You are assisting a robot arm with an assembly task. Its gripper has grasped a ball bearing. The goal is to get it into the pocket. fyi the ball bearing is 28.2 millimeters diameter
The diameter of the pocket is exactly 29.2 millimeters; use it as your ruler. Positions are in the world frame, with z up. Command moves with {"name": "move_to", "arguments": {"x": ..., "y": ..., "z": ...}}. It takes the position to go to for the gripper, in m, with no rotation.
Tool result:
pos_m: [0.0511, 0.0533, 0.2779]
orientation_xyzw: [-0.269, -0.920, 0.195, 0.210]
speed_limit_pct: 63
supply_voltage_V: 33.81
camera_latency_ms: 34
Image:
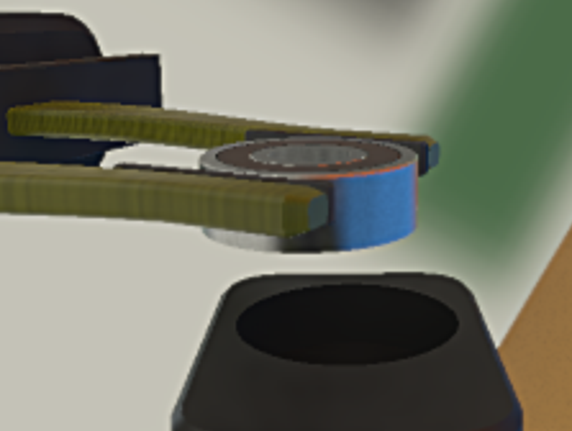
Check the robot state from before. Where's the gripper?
[0.0511, 0.0533, 0.2779]
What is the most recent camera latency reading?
34 ms
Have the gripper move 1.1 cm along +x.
{"name": "move_to", "arguments": {"x": 0.0621, "y": 0.0533, "z": 0.2779}}
